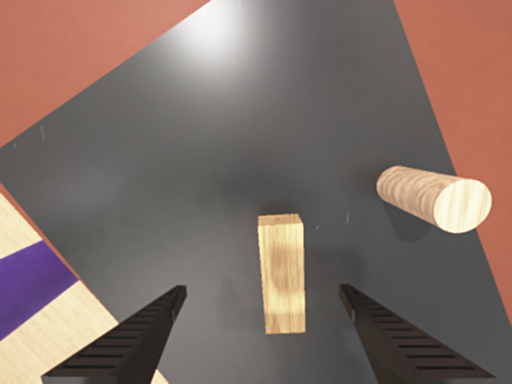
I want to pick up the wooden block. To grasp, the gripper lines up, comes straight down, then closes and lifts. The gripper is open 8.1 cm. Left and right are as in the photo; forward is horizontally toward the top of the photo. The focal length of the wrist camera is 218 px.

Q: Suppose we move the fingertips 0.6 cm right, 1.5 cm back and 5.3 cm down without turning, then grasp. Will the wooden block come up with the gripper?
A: Yes.

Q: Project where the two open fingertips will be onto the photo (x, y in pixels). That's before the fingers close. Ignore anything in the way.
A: [218, 261] and [321, 260]

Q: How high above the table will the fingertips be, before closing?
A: 0.9 cm

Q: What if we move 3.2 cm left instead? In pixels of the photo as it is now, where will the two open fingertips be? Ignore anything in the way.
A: [129, 289] and [279, 288]

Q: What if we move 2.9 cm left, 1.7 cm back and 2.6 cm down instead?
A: [158, 286] and [279, 285]

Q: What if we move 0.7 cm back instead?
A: [188, 302] and [337, 301]

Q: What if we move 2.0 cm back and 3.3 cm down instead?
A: [204, 283] and [319, 282]

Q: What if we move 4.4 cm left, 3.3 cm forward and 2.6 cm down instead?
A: [126, 214] and [256, 213]

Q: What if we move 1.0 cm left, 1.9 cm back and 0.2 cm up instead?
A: [170, 321] and [318, 321]
